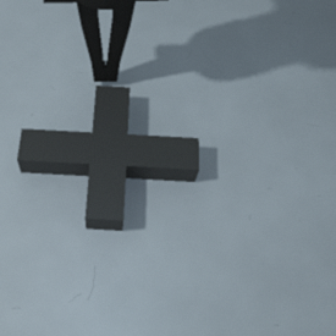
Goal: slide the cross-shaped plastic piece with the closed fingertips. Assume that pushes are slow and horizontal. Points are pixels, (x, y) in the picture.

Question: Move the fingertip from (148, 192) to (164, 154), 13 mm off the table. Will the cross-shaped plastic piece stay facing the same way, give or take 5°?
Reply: No.
